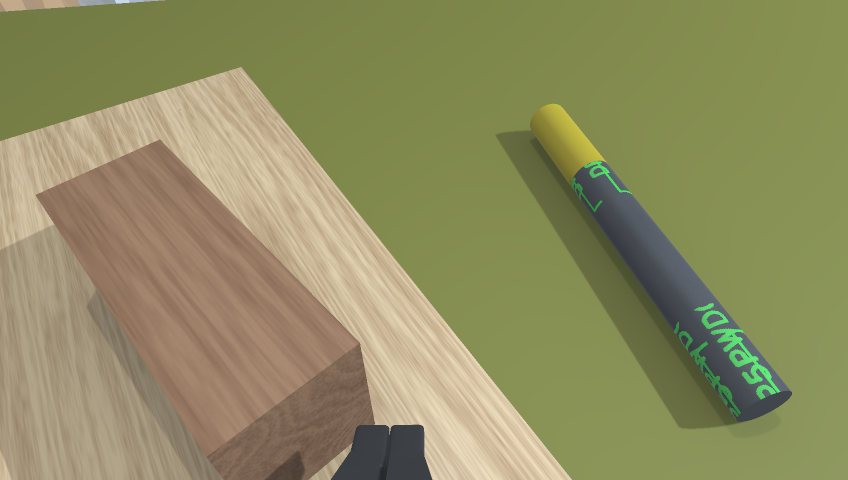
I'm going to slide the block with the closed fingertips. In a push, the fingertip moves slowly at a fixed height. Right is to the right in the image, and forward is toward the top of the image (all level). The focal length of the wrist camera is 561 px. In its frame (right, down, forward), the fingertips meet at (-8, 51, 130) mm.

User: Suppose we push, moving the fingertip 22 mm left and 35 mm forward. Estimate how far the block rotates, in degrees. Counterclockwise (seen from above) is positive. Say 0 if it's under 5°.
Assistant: 12

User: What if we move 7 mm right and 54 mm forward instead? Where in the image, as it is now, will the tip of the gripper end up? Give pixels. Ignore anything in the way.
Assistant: (421, 277)
